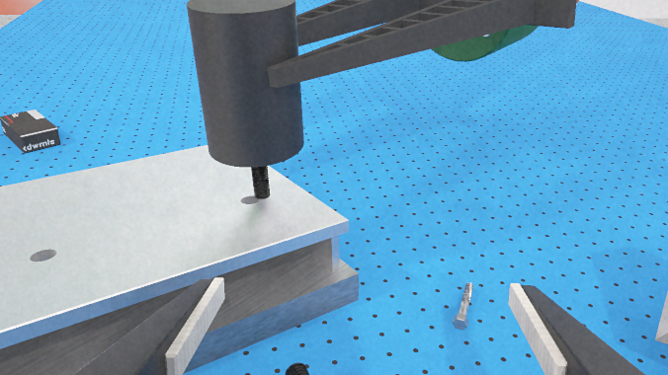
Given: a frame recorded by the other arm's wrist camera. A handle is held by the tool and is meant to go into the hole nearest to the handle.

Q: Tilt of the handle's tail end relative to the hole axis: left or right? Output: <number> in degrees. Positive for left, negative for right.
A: 1

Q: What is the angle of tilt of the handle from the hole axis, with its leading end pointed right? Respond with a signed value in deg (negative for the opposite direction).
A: 1

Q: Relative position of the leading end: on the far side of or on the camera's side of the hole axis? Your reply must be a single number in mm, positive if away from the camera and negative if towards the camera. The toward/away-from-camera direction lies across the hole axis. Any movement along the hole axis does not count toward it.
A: 0.5

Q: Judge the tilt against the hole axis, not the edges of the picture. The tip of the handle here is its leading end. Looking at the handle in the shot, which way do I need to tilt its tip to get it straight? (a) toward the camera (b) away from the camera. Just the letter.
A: a

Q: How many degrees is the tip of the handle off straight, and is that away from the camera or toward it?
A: 7°, away from the camera

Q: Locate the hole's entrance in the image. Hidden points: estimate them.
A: [250, 199]

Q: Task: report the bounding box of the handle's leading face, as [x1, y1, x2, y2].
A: [254, 191, 270, 199]

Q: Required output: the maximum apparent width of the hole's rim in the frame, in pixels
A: 20 px

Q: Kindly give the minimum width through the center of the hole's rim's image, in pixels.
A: 8 px

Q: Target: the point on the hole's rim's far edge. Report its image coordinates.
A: [250, 195]

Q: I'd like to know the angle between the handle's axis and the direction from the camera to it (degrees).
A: 58°

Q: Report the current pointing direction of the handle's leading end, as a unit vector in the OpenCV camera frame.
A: [0.00, 0.88, 0.47]

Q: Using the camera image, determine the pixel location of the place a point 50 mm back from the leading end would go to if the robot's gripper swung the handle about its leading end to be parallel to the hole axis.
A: [251, 61]
